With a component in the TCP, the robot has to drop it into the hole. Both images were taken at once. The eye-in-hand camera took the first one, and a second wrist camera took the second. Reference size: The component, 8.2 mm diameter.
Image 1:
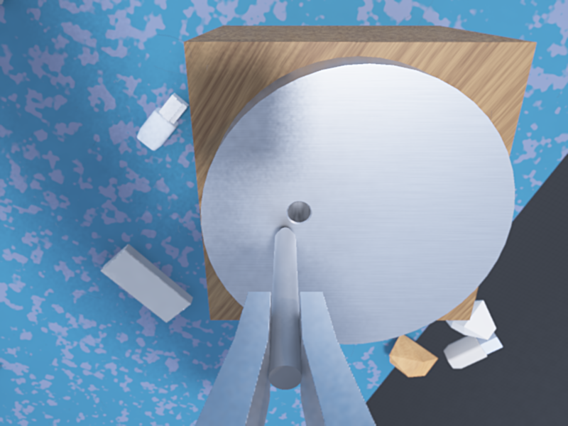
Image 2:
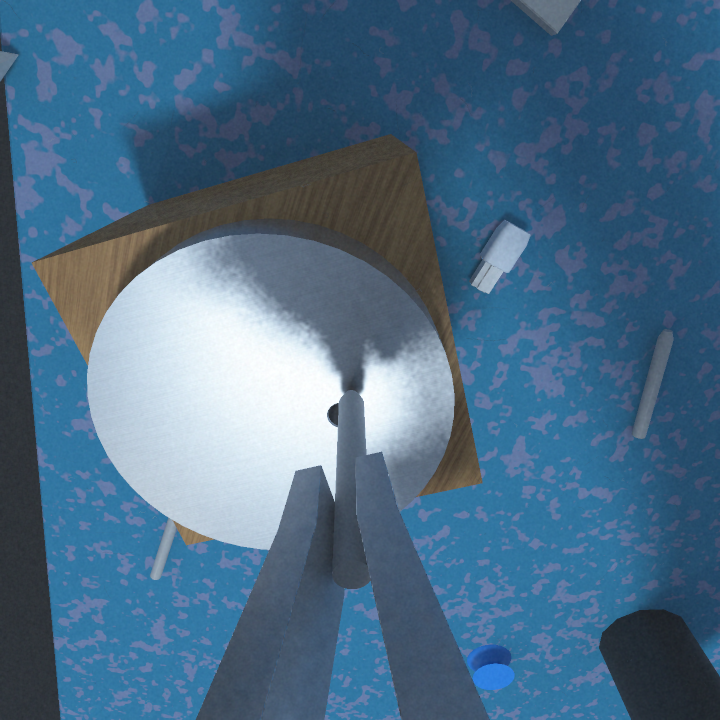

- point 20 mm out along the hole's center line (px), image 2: (340, 449)
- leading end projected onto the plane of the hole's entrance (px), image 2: (351, 392)
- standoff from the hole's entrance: 2.2 mm
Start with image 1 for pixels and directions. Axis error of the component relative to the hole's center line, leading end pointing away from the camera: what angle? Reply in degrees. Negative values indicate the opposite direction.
0.0
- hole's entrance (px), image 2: (341, 415)
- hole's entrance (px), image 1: (299, 212)
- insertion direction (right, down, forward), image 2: [0.00, -0.44, 0.90]
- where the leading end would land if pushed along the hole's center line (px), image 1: (285, 229)
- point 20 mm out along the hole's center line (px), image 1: (300, 238)
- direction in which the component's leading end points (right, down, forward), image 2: [0.00, -0.44, 0.90]
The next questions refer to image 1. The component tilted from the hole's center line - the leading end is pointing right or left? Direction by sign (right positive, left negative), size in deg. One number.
0.0
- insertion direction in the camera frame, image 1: [0.00, -0.44, 0.90]
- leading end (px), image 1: (285, 232)
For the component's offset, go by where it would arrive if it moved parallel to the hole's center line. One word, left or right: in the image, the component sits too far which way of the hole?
left
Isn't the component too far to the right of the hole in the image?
No
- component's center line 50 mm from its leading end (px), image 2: (351, 497)
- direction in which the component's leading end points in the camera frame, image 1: [0.00, -0.44, 0.90]
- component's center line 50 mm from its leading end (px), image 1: (285, 315)
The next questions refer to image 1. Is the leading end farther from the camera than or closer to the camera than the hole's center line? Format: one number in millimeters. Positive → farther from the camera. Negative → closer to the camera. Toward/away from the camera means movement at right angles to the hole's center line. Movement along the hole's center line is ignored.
7.5
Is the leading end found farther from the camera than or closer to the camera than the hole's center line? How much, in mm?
farther, 7.5 mm
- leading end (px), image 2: (351, 396)
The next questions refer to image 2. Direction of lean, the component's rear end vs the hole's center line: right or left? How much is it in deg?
0.0°
